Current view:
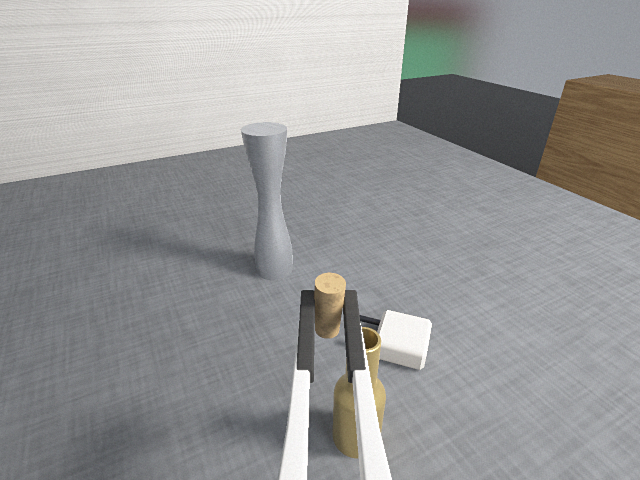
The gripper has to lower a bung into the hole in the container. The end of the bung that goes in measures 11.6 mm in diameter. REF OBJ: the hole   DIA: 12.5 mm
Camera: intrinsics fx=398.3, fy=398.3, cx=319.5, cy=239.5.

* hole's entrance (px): (364, 338)
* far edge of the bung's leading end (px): (327, 320)
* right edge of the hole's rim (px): (378, 339)
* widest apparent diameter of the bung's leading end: 24 px
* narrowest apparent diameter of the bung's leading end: 19 px
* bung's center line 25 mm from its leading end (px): (330, 286)
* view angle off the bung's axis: 42°
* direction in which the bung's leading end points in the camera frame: [-0.04, 0.81, 0.59]
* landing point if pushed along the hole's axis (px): (326, 345)

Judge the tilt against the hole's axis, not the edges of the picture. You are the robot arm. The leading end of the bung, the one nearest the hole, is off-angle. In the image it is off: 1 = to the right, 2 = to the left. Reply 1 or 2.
2

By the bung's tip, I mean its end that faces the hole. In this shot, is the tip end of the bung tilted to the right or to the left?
It's tilted to the left.

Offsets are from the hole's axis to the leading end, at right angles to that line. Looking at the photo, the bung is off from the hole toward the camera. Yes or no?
Yes

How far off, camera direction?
5.8 mm too close to the camera.

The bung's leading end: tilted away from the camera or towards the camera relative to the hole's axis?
away

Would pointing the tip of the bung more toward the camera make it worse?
No
